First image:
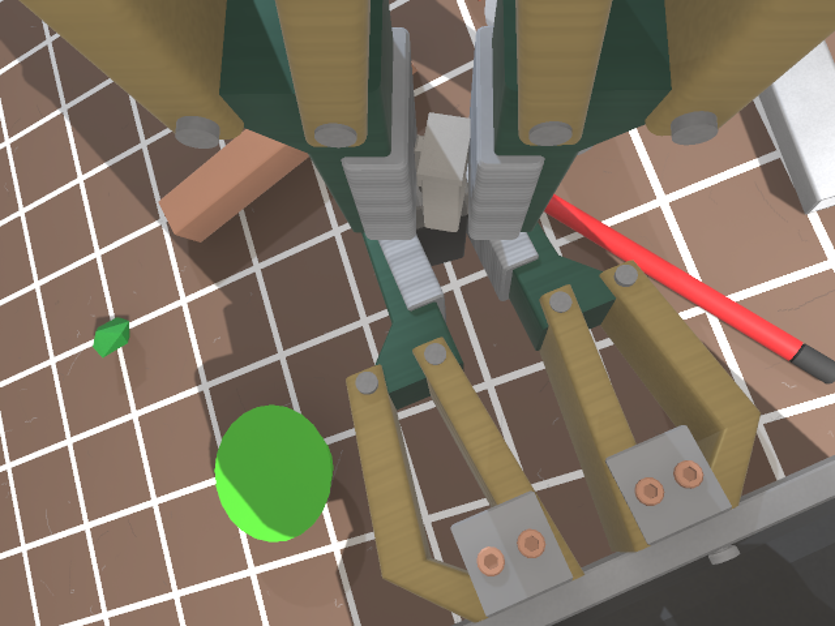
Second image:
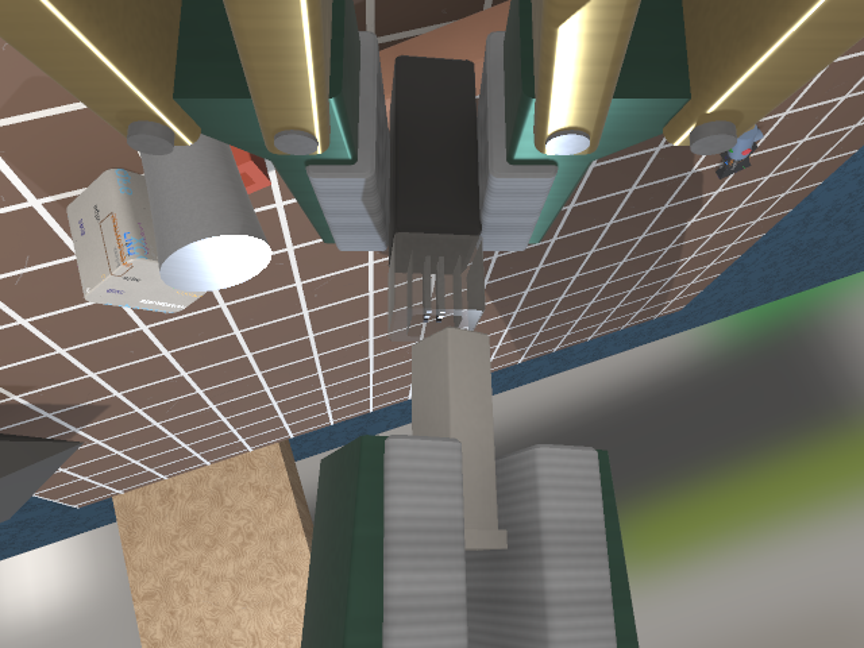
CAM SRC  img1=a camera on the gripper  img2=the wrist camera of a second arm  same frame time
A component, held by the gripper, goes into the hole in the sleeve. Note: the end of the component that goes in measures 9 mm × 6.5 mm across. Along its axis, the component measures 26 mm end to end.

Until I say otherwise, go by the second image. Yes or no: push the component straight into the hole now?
No. Twist the component 26.0 degrees anticlockwise, as seen from its back end. Move the component 0.0021 m to the left and 0.0112 m further from the camera. Then guide it straight in.
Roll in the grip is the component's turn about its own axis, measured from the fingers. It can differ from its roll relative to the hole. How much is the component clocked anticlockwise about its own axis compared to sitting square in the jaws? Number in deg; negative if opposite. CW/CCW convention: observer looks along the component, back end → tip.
-10.0
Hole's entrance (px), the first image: [431, 168]
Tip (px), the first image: [444, 208]
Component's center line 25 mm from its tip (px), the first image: [445, 148]
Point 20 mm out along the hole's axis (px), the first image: [429, 118]
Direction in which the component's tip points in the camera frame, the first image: [0.04, 0.22, 0.97]
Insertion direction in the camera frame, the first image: [0.04, 0.22, 0.97]
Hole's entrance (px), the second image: [434, 326]
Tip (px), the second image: [449, 339]
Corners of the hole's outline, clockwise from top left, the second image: [412, 314], [463, 315], [453, 337], [406, 336]
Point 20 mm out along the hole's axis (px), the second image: [436, 464]
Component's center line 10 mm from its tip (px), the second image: [451, 416]
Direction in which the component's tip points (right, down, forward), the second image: [-0.02, -0.94, 0.34]
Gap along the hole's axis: 0.0058 m
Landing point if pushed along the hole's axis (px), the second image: [448, 297]
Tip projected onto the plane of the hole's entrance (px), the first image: [444, 219]
